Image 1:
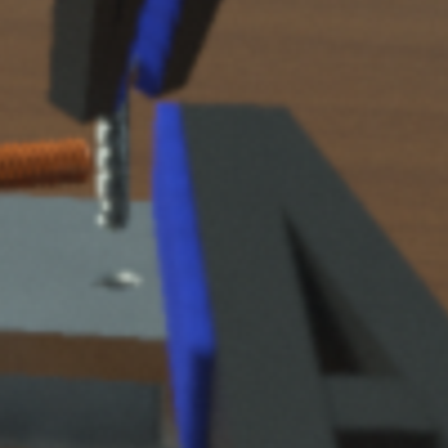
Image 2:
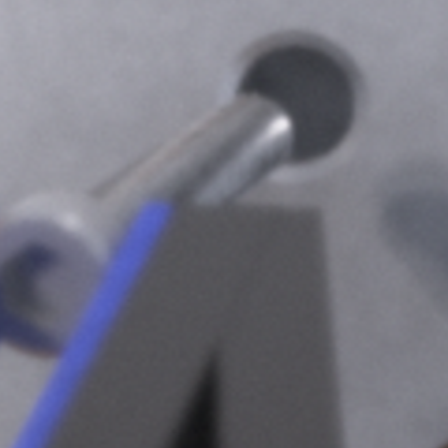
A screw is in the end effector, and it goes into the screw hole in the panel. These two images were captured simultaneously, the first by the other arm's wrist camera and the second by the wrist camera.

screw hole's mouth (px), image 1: (113, 280)
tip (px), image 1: (114, 224)
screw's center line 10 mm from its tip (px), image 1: (115, 137)
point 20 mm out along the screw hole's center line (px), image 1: (117, 84)
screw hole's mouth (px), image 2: (293, 106)
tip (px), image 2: (252, 135)
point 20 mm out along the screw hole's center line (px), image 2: (227, 144)
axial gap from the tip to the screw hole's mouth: 6.0 mm
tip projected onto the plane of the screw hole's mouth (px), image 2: (270, 124)
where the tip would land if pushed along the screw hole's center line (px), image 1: (113, 283)
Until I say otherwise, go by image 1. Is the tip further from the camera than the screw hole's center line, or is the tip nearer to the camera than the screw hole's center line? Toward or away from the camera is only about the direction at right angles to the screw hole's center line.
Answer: nearer
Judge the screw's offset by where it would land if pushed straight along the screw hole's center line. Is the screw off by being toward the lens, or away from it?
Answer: Toward the lens, 1.0 mm.
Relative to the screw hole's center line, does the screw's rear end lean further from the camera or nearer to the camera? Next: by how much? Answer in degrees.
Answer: nearer, 16.2°
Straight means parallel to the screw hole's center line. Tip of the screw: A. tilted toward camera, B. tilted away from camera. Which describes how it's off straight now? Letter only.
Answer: B
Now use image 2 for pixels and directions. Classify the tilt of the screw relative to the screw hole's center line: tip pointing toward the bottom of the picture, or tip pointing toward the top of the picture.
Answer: up
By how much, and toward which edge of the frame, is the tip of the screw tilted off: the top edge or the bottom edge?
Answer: 9.8° toward the top edge
